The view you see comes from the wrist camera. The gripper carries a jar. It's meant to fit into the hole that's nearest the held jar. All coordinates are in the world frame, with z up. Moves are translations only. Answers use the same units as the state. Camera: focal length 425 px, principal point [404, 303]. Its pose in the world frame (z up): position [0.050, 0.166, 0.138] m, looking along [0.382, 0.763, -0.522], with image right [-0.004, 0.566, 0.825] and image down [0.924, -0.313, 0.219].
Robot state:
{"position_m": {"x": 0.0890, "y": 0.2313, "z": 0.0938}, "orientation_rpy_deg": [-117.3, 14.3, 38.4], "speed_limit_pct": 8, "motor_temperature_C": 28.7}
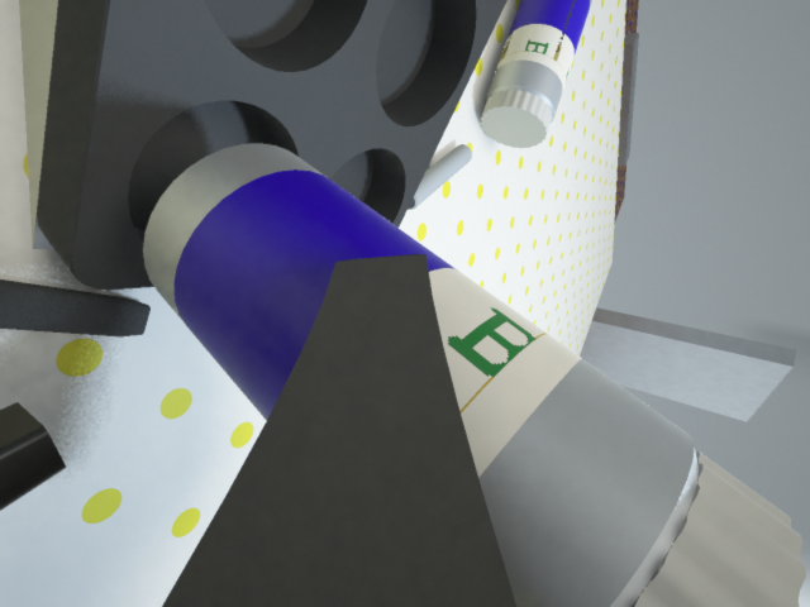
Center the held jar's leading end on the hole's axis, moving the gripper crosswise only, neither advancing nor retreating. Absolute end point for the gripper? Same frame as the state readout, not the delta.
{"x": 0.0873, "y": 0.2366, "z": 0.0950}
